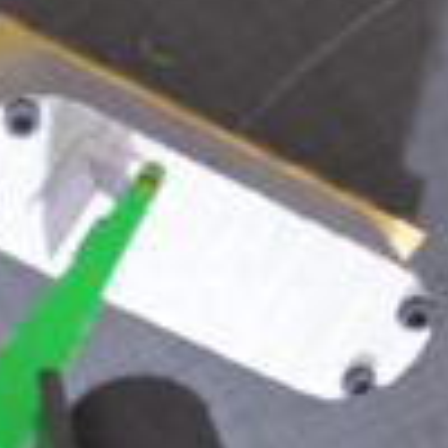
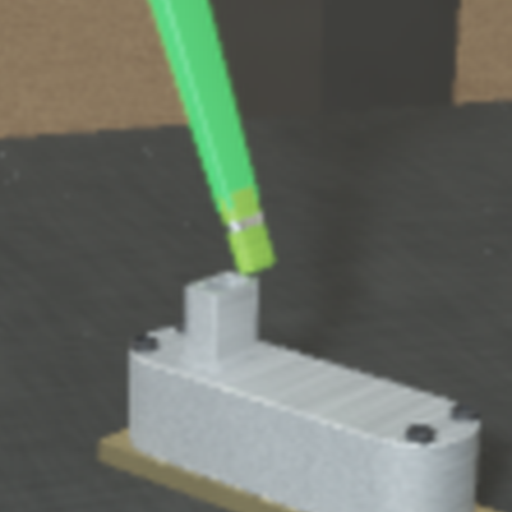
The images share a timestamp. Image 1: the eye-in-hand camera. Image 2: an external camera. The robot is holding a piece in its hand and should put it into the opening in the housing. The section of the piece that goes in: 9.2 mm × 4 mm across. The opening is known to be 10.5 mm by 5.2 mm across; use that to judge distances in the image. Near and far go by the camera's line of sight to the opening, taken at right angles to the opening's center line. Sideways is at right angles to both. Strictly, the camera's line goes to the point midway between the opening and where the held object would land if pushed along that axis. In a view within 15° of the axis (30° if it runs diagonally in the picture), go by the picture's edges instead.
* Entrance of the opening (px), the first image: (98, 245)
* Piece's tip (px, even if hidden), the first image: (143, 189)
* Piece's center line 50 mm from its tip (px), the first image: (51, 329)
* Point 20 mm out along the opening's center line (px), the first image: (121, 324)
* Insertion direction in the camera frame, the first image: [0.00, -0.45, 0.89]
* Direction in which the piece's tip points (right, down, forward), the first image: [0.35, -0.28, 0.90]
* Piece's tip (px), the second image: (257, 268)
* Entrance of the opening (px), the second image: (222, 283)
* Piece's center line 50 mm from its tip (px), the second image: (186, 24)
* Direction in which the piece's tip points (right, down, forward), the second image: [0.28, 0.94, 0.17]
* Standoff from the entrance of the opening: 0.9 mm
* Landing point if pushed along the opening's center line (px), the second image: (257, 272)
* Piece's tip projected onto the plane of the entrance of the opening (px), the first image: (142, 186)

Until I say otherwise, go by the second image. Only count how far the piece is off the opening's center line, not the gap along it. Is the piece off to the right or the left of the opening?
It's off to the right.

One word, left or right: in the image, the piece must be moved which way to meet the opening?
left

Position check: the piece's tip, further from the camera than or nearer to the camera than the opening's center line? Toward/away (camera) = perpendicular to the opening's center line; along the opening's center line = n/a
Further

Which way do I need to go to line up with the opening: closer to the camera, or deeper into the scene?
Closer to the camera.

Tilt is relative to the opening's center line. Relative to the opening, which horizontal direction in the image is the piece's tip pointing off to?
Right

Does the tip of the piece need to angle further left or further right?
Further left

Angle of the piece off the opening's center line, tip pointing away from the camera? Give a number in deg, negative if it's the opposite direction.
-14

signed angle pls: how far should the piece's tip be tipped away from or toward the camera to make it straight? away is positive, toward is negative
+14°

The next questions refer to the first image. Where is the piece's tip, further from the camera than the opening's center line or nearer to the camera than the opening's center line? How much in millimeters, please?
Nearer, 6.4 mm

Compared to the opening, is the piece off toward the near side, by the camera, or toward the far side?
Toward the near side, 6.4 mm.
